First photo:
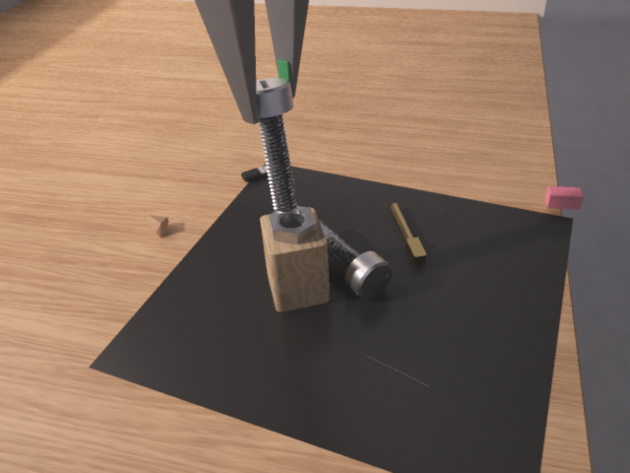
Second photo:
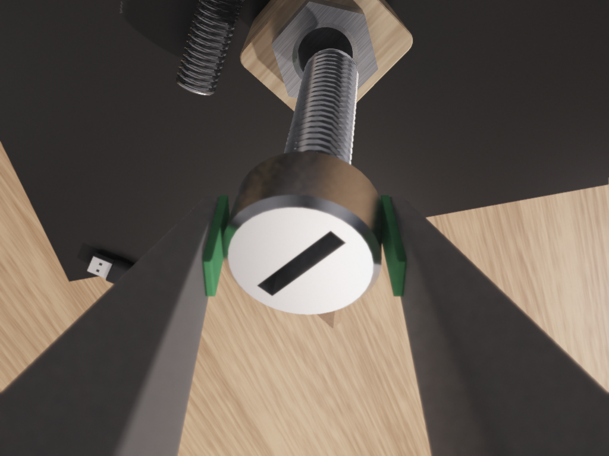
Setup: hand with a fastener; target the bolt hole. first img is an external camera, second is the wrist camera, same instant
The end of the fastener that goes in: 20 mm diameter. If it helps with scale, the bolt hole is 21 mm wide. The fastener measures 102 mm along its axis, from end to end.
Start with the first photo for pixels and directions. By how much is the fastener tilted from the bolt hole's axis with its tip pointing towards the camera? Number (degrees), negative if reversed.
11
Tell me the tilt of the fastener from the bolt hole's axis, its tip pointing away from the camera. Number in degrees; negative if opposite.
-11
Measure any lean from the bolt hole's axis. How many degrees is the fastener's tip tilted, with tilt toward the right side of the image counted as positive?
4°
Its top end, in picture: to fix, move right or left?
right
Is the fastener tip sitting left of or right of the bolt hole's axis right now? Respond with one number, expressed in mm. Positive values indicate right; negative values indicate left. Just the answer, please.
-3.9
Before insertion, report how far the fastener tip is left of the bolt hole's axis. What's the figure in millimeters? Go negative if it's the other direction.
3.9
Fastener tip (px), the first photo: [286, 208]
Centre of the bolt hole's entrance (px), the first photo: [292, 218]
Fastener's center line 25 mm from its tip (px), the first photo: [281, 180]
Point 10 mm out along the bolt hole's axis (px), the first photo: [291, 209]
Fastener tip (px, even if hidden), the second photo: [331, 73]
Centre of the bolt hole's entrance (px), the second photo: [325, 56]
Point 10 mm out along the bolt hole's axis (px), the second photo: [326, 63]
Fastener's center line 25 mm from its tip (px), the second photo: [326, 106]
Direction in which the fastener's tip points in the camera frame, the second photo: [0.11, -0.64, 0.76]
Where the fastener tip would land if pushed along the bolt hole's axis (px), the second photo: [330, 66]
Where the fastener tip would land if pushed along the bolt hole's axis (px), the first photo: [287, 218]
